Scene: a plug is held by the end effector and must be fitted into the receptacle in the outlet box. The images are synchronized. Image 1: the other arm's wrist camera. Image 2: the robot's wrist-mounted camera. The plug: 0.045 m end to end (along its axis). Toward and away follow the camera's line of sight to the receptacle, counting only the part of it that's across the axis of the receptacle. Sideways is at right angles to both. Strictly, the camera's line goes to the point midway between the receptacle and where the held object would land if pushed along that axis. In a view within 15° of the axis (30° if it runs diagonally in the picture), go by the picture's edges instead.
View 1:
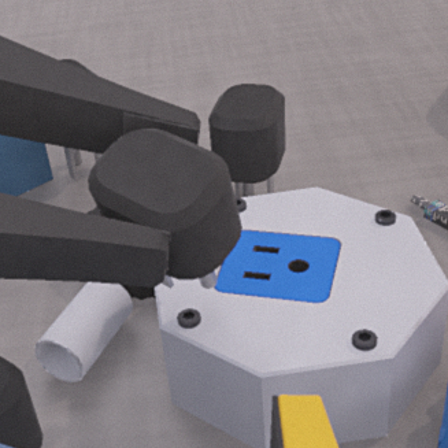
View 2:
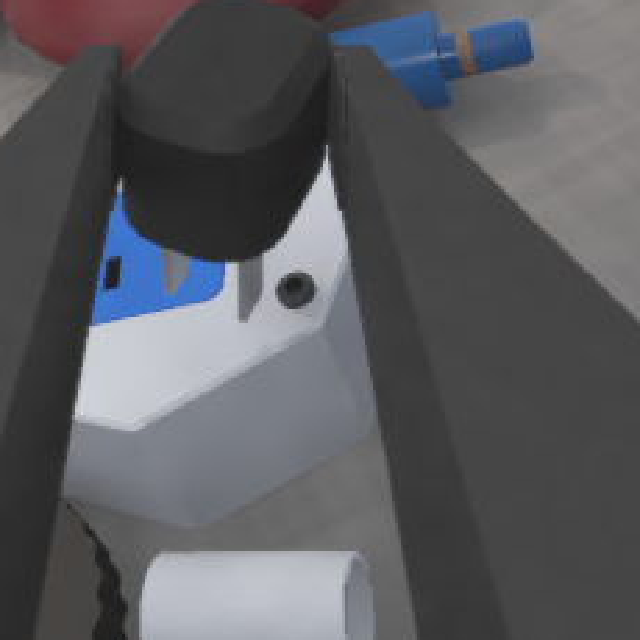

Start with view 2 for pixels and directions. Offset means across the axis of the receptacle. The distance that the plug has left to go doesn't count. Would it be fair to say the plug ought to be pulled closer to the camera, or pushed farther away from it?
pushed
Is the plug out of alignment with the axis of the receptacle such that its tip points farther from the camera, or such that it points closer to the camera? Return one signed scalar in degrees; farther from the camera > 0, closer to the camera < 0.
8.5
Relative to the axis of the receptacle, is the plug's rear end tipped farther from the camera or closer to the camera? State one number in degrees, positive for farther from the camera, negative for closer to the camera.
-8.5
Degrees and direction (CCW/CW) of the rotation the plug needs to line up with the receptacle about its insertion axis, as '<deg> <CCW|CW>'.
23.1 CCW
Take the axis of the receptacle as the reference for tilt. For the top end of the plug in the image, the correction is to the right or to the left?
left
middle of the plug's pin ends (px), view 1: (192, 273)
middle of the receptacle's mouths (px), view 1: (278, 264)
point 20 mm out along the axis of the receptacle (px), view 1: (276, 207)
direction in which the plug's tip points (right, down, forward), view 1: [0.19, 0.54, 0.82]
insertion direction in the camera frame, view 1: [0.09, 0.78, 0.62]
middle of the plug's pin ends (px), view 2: (226, 273)
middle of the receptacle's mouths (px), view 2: (146, 245)
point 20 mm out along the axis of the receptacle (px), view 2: (104, 168)
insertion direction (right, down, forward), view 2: [0.33, 0.75, 0.58]
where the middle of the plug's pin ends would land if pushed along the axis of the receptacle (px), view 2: (244, 309)
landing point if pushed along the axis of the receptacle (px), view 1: (195, 298)
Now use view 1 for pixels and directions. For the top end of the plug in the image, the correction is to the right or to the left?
right
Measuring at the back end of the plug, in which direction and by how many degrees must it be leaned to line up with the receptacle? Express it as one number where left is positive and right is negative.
-6.0°
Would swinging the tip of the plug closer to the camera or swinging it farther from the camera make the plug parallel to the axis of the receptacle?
closer
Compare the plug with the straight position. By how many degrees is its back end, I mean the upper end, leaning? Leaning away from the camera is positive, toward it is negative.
-18.2°
